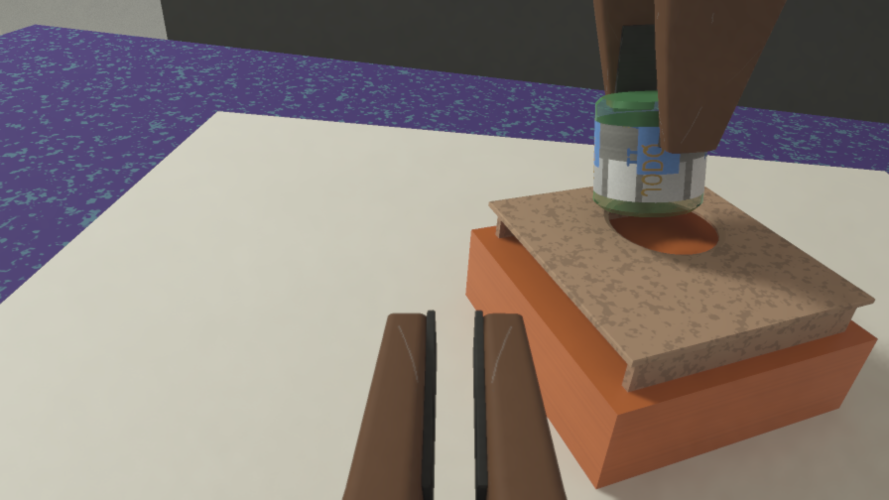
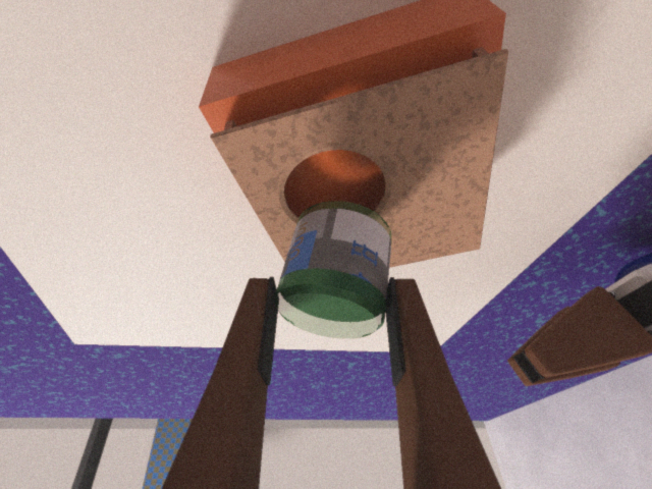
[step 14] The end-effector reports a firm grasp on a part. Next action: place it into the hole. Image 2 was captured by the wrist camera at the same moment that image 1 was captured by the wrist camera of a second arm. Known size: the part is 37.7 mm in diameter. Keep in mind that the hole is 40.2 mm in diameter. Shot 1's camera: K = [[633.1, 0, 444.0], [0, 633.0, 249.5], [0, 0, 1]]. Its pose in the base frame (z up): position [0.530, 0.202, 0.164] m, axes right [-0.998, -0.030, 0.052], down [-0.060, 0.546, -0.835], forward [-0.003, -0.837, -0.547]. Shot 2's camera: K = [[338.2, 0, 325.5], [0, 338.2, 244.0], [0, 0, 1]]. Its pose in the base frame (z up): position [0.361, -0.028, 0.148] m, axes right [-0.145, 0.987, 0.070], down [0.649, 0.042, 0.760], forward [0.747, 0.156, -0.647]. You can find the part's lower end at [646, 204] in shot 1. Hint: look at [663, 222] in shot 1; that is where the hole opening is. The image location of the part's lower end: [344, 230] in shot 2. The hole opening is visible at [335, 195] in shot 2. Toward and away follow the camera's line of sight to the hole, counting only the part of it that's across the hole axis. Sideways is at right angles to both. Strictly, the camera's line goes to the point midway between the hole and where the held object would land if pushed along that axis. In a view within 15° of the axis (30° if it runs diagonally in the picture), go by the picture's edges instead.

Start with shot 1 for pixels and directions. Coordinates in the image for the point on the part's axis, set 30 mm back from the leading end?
[651, 119]
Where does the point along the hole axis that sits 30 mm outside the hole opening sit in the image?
[684, 148]
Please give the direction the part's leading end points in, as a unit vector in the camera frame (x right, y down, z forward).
[0.05, 0.94, 0.33]
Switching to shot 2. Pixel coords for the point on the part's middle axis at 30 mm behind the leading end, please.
[331, 297]
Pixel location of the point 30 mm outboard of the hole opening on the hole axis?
[343, 254]
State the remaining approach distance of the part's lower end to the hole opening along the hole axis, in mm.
9.7 mm
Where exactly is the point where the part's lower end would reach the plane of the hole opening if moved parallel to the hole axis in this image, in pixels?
[341, 213]
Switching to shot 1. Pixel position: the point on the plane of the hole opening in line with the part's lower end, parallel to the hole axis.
[640, 227]
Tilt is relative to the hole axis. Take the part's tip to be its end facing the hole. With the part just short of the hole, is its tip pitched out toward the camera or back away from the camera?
Out toward the camera
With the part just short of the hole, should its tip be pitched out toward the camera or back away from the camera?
Back away from the camera
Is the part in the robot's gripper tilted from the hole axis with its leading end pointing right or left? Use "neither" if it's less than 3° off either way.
Right
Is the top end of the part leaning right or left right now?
Left
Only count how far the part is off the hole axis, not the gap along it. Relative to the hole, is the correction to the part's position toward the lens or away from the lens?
Away from the lens
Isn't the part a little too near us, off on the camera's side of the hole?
Yes
